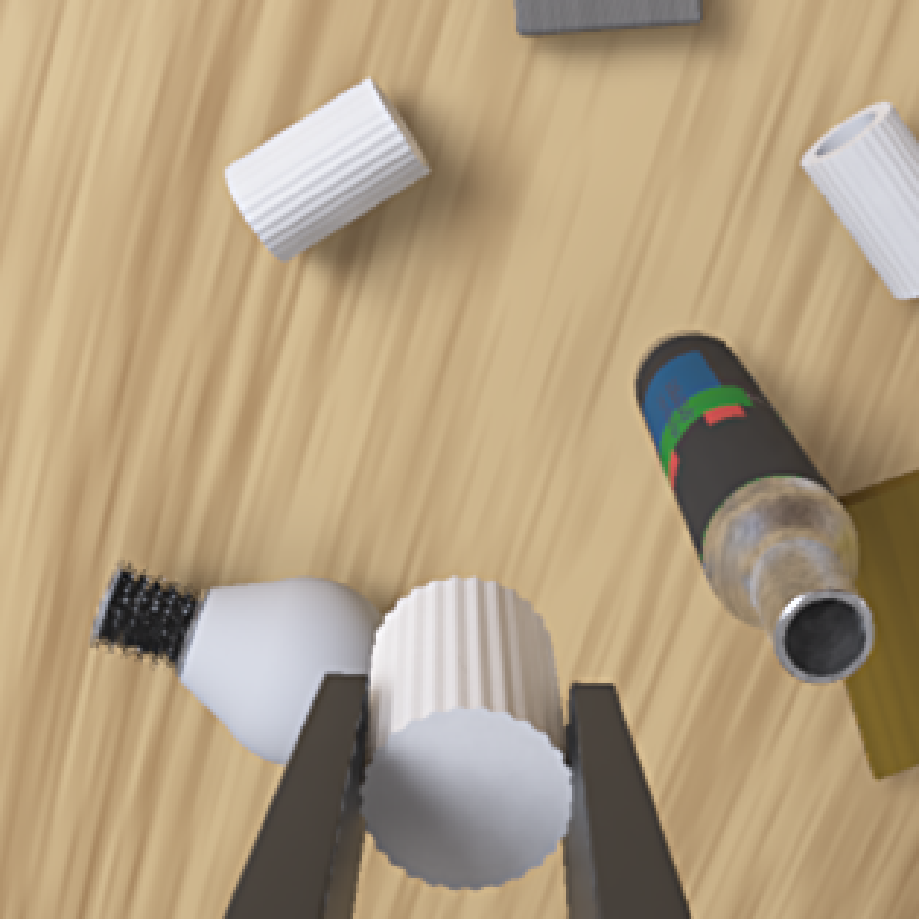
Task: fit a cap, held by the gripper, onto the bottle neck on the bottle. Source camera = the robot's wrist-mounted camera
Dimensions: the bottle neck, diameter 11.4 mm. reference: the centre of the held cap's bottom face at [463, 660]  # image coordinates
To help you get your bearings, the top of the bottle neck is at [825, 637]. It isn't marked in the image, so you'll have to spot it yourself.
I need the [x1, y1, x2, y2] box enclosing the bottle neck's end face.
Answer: [774, 589, 875, 684]
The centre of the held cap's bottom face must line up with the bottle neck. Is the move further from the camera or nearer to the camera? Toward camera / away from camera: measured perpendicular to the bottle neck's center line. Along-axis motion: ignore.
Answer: Further
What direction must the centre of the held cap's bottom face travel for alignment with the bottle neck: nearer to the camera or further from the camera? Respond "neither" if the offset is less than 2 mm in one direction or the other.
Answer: Further
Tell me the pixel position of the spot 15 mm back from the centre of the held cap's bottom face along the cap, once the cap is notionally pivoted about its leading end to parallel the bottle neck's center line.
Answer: [463, 727]
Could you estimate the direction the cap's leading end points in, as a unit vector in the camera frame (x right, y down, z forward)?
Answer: [-0.02, -0.36, 0.93]
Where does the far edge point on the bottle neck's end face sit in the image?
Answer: [835, 682]
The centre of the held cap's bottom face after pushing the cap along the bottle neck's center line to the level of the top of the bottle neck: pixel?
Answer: [463, 621]
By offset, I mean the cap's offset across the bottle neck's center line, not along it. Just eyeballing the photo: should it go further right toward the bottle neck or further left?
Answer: It should go further right.
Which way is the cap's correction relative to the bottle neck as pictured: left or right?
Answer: Right
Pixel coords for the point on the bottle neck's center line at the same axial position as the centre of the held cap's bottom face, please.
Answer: [845, 676]
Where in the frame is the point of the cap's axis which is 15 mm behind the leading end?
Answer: [465, 730]
